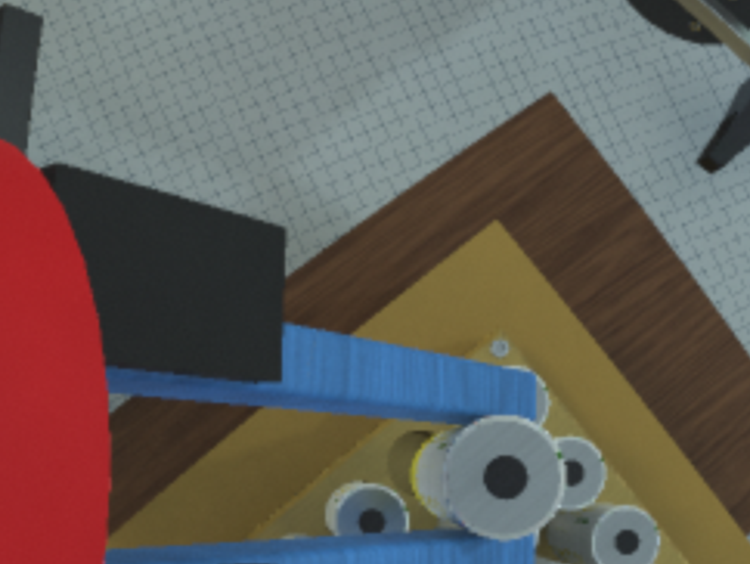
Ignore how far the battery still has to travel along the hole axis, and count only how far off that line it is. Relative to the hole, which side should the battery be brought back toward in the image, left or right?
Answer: Right

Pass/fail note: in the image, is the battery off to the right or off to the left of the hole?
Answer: Off to the left

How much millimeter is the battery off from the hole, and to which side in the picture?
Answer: 3.8 mm to the left

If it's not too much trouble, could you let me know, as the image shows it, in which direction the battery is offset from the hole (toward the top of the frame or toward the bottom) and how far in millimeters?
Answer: Toward the bottom of the frame, 3.7 mm

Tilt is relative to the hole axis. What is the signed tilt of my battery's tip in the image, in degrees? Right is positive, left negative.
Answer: 2.8°

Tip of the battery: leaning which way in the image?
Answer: Right

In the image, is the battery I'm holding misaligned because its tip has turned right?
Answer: Yes
